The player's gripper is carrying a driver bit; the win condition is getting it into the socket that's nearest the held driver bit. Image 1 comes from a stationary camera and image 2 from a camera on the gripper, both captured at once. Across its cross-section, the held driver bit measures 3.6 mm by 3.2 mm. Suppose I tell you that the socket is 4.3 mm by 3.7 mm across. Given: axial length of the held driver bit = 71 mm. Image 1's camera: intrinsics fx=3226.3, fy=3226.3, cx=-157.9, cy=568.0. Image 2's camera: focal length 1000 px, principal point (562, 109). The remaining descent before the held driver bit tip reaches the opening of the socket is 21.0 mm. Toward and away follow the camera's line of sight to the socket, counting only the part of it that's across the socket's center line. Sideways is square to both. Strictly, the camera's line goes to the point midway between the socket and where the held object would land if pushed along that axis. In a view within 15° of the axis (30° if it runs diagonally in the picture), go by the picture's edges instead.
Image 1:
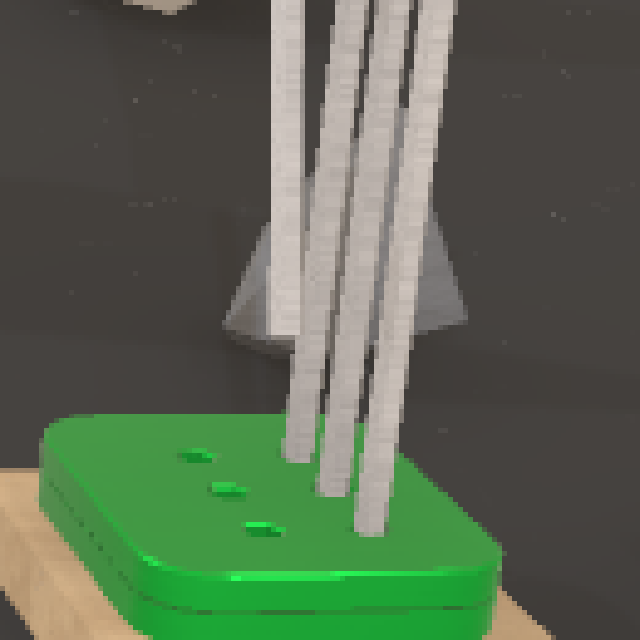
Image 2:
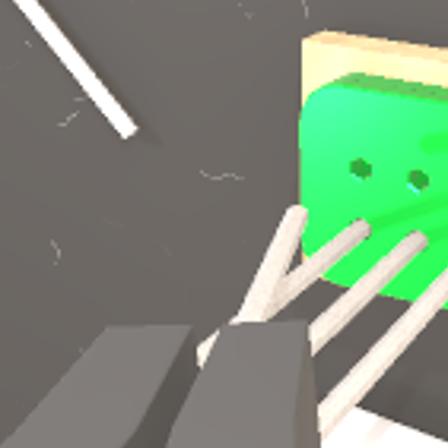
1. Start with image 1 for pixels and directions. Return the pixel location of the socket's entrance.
(262, 529)
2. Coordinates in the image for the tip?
(285, 336)
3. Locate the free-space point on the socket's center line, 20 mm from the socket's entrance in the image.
(284, 346)
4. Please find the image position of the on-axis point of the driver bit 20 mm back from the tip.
(286, 139)
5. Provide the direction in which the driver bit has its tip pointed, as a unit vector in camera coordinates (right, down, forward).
[0.00, 1.00, 0.03]
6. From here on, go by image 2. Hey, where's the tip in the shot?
(297, 214)
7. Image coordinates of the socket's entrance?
(360, 169)
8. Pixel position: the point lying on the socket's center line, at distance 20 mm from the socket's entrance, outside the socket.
(301, 211)
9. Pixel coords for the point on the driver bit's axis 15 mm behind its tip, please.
(278, 259)
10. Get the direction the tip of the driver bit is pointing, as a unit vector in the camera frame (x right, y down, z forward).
[-0.06, -0.34, 0.94]
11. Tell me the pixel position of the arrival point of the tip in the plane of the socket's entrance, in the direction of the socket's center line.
(360, 169)
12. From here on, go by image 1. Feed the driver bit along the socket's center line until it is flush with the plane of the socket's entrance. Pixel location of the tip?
(262, 529)
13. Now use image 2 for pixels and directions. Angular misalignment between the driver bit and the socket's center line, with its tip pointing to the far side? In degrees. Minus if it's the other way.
15
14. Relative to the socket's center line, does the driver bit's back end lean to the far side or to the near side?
near side
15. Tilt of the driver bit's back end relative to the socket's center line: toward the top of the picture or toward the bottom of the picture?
down
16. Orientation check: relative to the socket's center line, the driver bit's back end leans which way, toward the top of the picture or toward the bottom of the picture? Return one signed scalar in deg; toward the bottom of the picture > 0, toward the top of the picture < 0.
14
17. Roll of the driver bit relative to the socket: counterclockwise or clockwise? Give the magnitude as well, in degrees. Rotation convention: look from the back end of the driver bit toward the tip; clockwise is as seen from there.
Hard to tell from this view: probably between 21 degrees clockwise and 16 degrees counterclockwise. I'd look again from closer, or from another side.
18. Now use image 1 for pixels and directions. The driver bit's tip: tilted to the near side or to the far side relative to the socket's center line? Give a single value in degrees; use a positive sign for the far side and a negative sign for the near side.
-19
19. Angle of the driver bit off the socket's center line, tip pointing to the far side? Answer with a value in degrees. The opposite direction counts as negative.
-19
